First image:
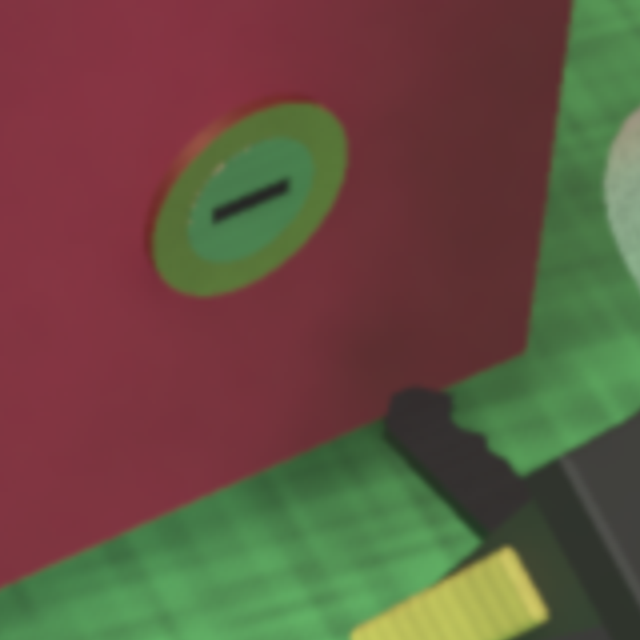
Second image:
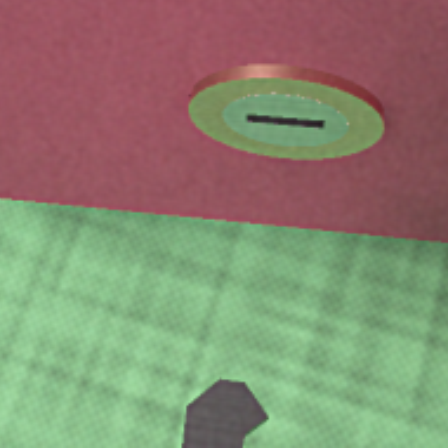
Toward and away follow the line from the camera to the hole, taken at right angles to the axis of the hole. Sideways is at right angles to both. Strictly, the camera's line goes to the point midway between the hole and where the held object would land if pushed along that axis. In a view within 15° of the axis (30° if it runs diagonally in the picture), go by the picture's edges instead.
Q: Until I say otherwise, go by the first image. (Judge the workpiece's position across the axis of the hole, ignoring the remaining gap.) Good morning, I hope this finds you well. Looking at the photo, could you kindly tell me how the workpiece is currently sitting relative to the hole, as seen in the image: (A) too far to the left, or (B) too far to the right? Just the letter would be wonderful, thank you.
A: A
